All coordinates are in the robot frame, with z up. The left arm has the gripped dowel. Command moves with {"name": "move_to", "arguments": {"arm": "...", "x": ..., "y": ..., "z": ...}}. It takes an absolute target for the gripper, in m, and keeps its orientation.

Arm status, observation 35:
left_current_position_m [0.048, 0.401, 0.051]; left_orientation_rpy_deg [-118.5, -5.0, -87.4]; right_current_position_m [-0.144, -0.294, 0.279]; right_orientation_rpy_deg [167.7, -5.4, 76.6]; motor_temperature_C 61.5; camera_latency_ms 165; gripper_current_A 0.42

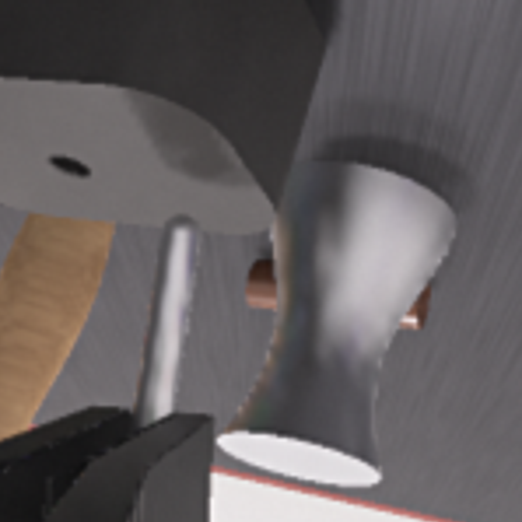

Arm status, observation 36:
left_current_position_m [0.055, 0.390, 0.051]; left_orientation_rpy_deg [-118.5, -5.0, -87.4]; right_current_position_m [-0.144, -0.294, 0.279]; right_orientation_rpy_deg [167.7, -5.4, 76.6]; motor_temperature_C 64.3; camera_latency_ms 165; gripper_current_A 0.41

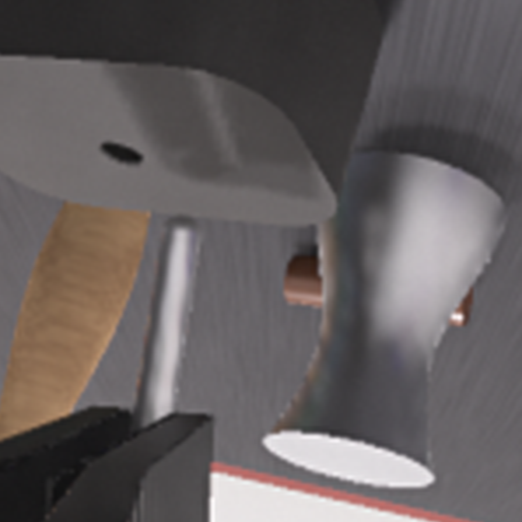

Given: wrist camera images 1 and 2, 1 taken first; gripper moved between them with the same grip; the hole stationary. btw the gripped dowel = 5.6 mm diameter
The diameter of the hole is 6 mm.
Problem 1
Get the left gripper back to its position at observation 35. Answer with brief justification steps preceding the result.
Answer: Now at [0.055, 0.390, 0.051]
Move by [-0.007, 0.011, 0.000]
x: 0.055 - 0.007 = 0.048
y: 0.390 + 0.011 = 0.401
z: 0.051 + 0.000 = 0.051
Answer: {"name": "move_to", "arguments": {"arm": "left", "x": 0.048, "y": 0.401, "z": 0.051}}
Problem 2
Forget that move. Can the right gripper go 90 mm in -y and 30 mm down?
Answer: {"name": "move_to", "arguments": {"arm": "right", "x": -0.144, "y": -0.384, "z": 0.249}}
